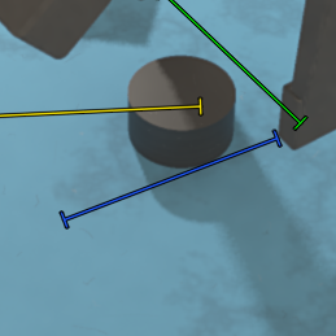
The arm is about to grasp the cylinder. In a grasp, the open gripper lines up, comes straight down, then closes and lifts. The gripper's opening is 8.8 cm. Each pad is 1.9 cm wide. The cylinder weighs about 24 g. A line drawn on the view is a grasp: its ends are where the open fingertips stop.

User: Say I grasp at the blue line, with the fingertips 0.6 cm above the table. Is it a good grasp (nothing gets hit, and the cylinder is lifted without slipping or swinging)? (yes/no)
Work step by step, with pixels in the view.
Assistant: Open fingertips: [64, 219] and [277, 138]
Way in: clear.
The fingers overlap it by 1.5 cm from their tips.
They only catch its edge, so the first finger pushes it aside.
Answer: no
